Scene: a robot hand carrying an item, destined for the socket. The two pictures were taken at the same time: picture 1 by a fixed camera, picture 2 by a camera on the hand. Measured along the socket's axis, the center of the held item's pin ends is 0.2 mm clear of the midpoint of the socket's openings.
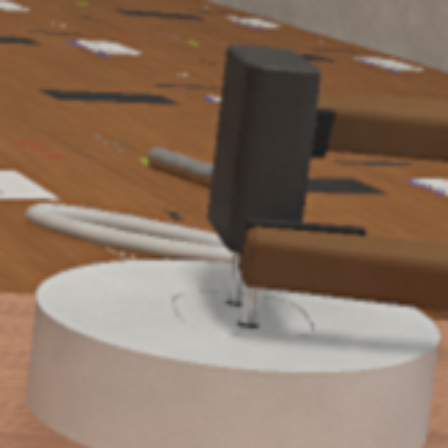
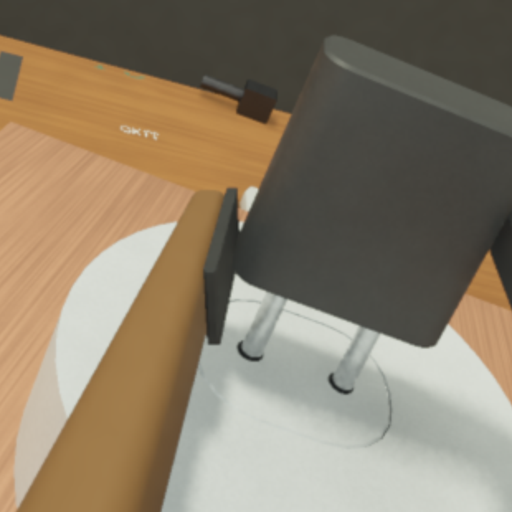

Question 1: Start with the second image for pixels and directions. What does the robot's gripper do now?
It's lined up and straight, so guide it straight in.
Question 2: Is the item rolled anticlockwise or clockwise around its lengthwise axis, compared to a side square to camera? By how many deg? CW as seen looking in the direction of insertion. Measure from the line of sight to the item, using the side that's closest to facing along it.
Anticlockwise, 16°
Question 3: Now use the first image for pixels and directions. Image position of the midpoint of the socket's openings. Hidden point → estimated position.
(242, 313)
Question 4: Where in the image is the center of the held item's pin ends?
(242, 312)
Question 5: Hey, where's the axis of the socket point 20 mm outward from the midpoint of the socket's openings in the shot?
(252, 232)
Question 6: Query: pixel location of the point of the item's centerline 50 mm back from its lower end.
(266, 107)
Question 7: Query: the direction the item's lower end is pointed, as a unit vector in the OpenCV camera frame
[-0.12, 0.99, 0.07]
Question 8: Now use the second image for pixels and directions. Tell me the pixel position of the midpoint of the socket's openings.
(295, 367)
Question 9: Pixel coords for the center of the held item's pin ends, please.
(297, 366)
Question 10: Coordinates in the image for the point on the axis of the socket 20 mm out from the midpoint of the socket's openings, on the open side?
(336, 284)
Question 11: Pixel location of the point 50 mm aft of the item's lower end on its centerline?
(405, 147)
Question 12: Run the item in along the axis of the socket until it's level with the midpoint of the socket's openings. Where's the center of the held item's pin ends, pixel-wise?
(296, 367)
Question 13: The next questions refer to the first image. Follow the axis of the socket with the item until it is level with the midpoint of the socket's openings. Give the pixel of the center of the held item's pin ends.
(242, 313)
